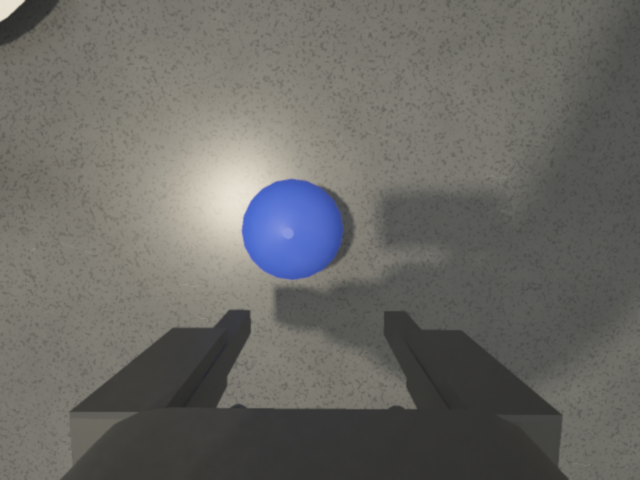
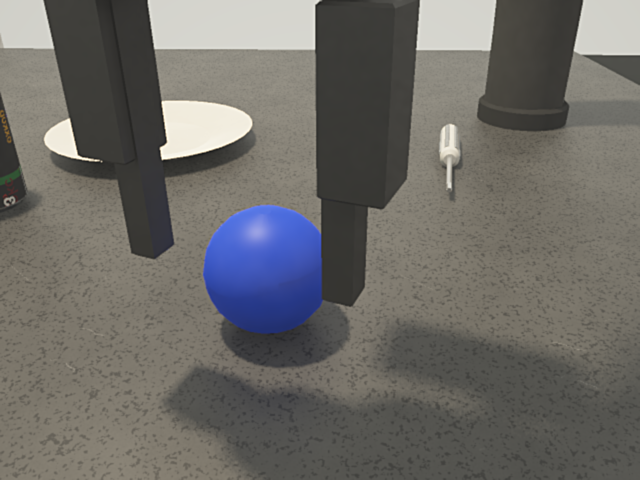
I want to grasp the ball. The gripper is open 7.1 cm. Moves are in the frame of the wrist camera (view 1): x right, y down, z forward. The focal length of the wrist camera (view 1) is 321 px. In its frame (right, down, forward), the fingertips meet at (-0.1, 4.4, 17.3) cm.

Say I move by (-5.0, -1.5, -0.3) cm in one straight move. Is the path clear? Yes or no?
Yes

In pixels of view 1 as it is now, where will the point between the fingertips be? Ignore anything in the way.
(223, 294)

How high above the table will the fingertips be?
6.0 cm
